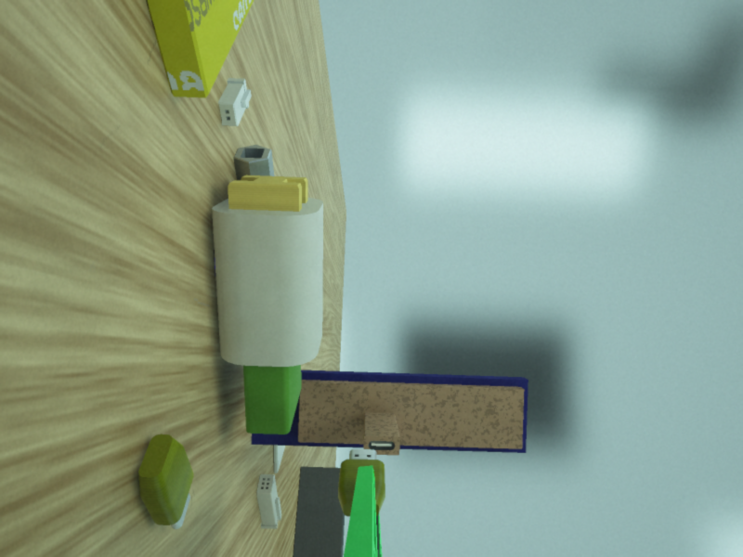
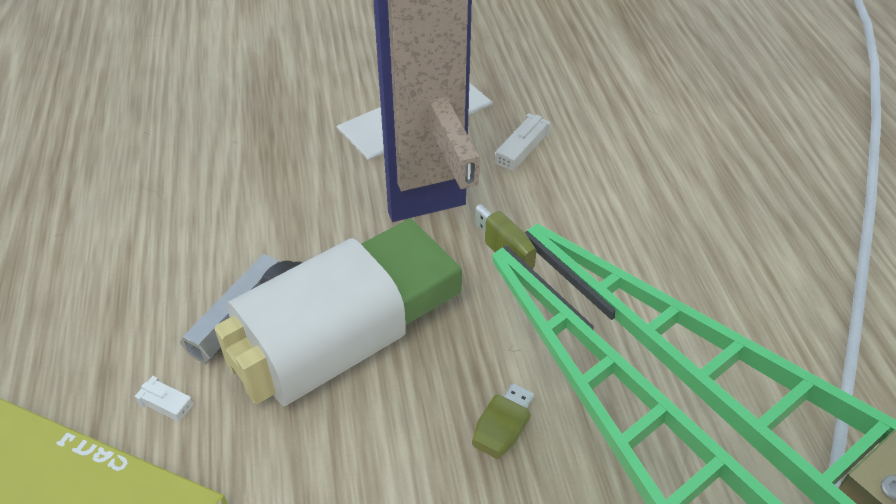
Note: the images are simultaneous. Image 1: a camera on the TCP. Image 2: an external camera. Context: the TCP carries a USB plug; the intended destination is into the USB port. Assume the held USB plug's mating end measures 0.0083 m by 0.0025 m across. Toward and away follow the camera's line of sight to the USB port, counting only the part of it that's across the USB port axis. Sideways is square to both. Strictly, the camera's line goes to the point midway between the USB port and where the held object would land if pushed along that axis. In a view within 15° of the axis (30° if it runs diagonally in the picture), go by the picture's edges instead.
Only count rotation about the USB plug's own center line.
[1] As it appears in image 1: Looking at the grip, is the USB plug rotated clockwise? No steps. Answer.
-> yes
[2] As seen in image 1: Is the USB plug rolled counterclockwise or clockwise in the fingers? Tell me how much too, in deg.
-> clockwise, 8°
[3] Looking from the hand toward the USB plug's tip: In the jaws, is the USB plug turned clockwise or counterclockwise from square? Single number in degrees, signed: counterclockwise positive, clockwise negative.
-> -8
